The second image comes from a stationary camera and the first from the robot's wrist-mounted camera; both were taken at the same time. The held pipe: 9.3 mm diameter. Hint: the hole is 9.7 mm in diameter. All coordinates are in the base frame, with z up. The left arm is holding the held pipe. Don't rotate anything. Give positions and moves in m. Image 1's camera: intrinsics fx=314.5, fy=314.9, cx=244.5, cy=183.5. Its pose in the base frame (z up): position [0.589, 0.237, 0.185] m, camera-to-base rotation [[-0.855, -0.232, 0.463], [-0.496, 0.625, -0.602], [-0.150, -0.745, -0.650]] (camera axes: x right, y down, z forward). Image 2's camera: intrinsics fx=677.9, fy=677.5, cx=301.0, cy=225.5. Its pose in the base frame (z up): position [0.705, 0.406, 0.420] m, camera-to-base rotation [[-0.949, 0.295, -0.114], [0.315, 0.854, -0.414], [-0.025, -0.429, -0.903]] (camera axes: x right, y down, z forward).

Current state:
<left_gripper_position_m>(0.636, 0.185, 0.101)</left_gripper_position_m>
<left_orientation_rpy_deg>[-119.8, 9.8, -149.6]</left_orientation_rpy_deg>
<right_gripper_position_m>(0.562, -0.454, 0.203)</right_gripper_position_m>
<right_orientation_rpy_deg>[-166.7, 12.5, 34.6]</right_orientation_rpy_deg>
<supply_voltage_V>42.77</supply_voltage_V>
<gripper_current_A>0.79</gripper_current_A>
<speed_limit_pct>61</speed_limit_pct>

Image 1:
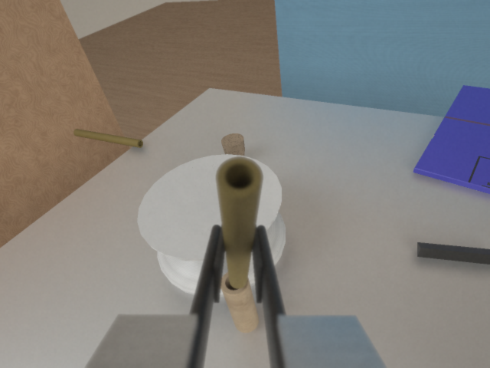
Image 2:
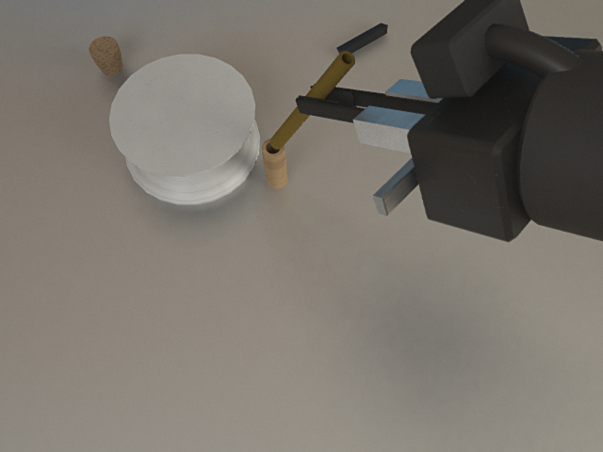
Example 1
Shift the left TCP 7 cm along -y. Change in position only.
(0.000, -0.070, 0.000)
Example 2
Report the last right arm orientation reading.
[-166.7, 12.5, 34.6]
